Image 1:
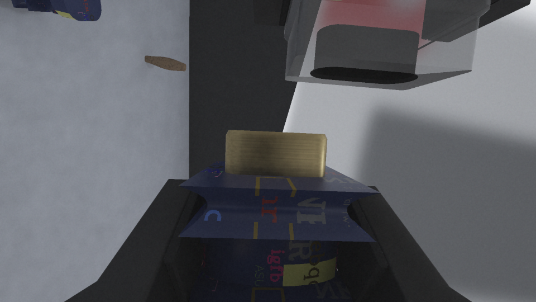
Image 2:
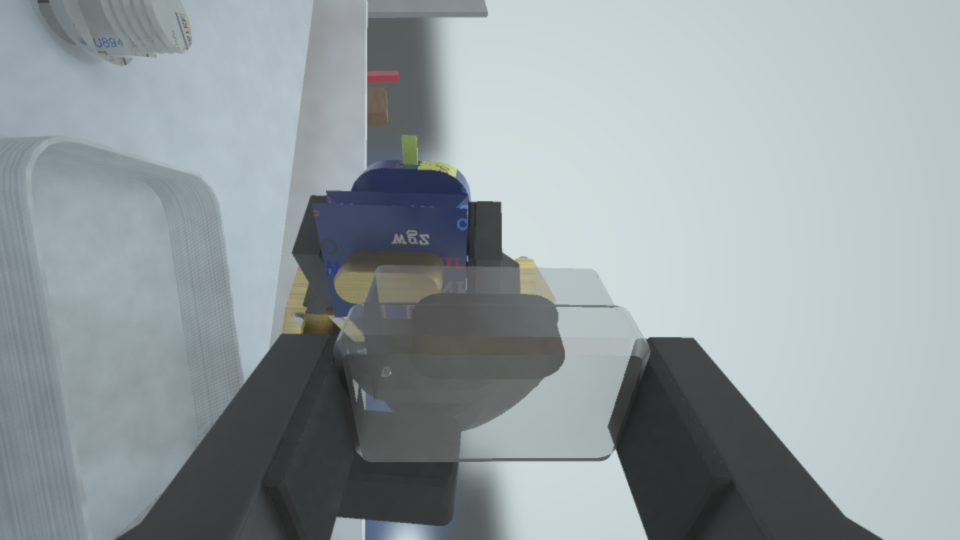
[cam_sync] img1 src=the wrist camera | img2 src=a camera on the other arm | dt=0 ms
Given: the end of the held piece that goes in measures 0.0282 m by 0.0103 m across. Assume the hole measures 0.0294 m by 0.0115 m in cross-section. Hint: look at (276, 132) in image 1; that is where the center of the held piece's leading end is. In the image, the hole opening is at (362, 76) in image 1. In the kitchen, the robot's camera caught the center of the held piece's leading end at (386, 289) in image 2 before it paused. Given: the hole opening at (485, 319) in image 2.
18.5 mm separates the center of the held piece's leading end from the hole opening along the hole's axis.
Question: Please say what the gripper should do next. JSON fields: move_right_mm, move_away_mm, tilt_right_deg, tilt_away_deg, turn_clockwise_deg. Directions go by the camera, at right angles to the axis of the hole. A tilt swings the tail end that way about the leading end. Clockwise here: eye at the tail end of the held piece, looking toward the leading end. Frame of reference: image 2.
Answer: {"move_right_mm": 23.7, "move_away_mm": -8.6, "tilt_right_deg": -2, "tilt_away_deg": 0, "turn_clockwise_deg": 0}

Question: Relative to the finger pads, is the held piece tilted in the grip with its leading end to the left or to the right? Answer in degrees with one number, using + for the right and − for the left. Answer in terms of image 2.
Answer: 0

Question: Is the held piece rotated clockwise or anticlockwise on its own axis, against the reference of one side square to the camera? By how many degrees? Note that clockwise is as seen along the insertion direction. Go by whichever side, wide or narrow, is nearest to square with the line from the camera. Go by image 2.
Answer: 22° clockwise

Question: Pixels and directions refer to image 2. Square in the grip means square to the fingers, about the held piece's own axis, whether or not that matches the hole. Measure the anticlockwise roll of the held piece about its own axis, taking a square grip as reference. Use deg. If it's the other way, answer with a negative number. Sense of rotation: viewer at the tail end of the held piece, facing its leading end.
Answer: 0

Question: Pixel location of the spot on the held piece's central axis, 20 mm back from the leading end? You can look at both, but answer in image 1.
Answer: (273, 202)

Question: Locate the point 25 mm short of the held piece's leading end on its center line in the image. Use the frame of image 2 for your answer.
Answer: (403, 245)

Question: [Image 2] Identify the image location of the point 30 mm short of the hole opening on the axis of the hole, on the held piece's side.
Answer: (481, 252)

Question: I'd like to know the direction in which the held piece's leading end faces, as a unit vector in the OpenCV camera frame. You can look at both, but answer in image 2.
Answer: [0.00, 0.51, -0.86]

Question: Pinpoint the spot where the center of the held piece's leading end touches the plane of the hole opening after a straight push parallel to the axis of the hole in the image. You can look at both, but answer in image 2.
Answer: (371, 336)

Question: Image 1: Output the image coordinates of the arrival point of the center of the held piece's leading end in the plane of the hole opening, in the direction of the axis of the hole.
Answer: (282, 63)

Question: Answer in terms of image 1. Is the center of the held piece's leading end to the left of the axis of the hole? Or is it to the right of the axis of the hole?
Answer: left

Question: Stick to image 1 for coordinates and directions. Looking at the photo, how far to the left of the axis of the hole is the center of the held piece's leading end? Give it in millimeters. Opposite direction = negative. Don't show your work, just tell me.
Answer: 22.5
